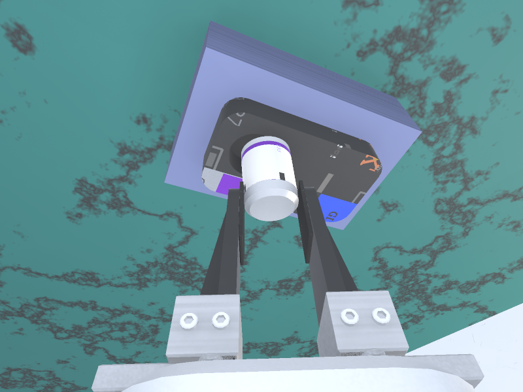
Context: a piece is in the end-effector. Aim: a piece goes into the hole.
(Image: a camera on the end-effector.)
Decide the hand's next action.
Tilt the piece's rear end 12° closer to the camera, pivoting on its leading end. Shift the piece 0.6 cm left and 0.4 cm farther from the camera. Then guide it straight in.

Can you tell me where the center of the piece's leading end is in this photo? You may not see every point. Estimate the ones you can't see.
x=265, y=150

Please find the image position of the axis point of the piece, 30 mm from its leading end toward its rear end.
x=271, y=203

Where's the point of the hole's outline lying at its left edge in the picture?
x=228, y=158

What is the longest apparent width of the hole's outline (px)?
51 px

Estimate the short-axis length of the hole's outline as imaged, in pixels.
42 px

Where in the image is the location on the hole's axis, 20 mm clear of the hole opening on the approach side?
x=256, y=182

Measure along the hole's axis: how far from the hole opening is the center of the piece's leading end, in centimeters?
0.2 cm

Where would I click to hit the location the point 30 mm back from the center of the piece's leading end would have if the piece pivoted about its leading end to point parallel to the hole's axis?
x=270, y=192

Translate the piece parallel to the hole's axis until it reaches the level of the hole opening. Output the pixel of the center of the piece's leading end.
x=264, y=148

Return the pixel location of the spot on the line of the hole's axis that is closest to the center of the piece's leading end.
x=254, y=158
